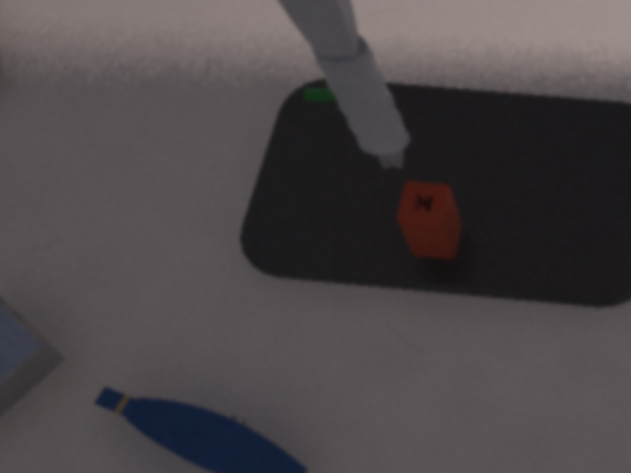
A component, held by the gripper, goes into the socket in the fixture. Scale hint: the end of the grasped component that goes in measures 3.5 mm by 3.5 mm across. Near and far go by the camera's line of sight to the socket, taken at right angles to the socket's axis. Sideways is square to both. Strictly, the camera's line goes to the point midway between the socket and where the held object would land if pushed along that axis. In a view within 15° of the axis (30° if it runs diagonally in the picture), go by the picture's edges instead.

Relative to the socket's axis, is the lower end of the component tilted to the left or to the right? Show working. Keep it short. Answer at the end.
Lower end at (395, 164)
30 mm back along its center line: (352, 73)
If it were straight, that would be at (356, 68)
The difference has a component of 5.0 px to the left
At about 6.12 px/mm, that's 5.0 / 6.12 = 0.8 mm
Its top leans asin(0.8 / 30) = 2° that way, so its lower end points to the right
Answer: right

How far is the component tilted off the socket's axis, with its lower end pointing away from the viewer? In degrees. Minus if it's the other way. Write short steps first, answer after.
Lower end at (395, 164)
30 mm back along its center line: (352, 73)
If it were straight, that would be at (356, 68)
The difference has a component of 2.7 px toward the viewer
At about 4.77 px/mm, that's 2.7 / 4.77 = 0.6 mm
Its top leans asin(0.6 / 30) = 1° that way, so its lower end points away from the viewer
Answer: 1

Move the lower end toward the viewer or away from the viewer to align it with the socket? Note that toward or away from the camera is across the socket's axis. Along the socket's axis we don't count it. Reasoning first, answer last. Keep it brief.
Lower end at (395, 164), socket at (423, 202)
Gap along the axis ≈ 21.5 mm
Pushed straight in, it lands at (417, 216)
Its miss has a component of 11.0 px toward the viewer
Scale that way ≈ 3.98 px/mm
Offset = 11.0 / 3.98 = 2.8 mm
Answer: away

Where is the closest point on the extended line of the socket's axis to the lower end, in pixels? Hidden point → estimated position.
(402, 148)
